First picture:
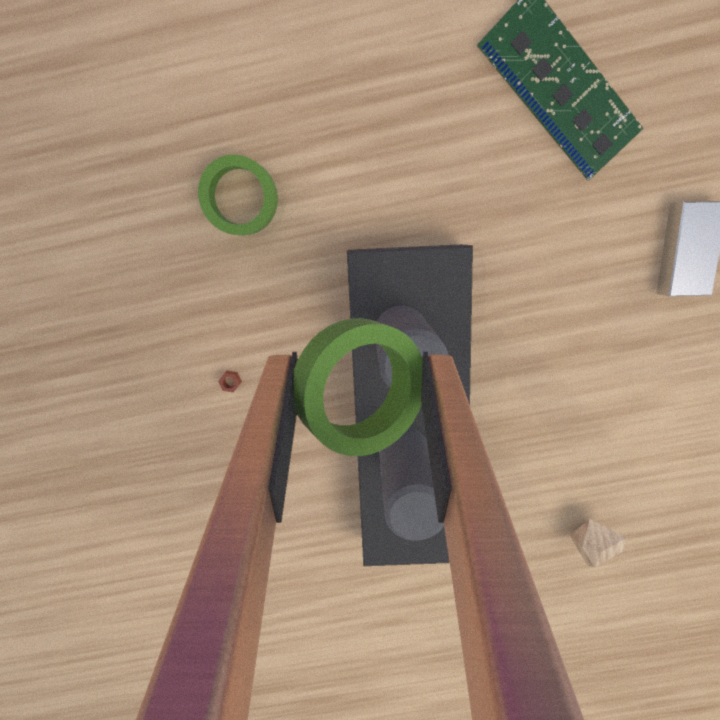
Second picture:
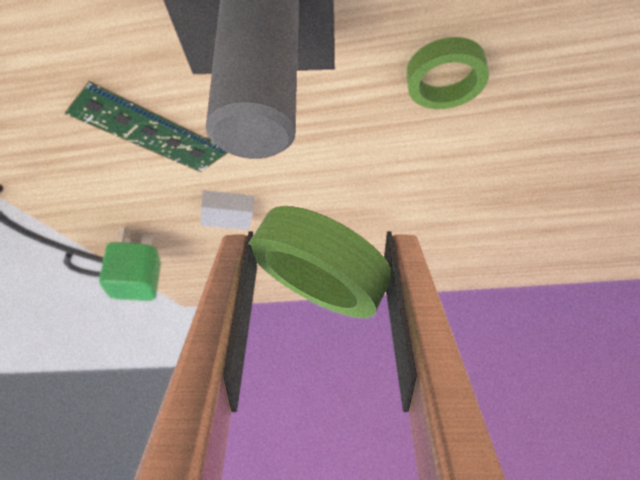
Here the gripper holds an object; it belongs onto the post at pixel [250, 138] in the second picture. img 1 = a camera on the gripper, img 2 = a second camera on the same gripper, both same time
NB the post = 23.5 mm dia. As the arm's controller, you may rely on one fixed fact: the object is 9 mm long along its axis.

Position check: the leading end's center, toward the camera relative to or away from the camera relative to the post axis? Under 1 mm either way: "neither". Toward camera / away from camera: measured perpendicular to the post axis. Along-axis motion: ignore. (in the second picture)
Away

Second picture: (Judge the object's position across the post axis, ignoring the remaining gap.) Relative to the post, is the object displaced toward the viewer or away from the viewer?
Away from the viewer

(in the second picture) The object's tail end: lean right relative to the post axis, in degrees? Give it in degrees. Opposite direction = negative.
-27

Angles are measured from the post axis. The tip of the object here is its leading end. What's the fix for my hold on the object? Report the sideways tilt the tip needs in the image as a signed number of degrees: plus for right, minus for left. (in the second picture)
-27°
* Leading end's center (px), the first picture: (352, 381)
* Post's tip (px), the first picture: (414, 365)
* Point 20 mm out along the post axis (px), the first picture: (422, 384)
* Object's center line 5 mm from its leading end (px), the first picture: (361, 387)
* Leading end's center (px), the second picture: (328, 248)
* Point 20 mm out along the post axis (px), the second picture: (246, 205)
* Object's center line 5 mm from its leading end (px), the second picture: (318, 265)
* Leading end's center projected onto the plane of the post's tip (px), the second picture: (327, 146)
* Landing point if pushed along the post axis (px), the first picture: (353, 353)

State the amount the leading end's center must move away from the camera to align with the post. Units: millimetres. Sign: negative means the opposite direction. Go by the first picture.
7.8

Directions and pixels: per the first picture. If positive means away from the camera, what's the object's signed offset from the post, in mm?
-7.8 mm

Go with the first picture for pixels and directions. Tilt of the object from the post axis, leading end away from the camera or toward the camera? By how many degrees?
Toward, 6°

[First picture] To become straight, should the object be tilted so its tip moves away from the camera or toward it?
It should be tilted so its tip moves away from the camera.
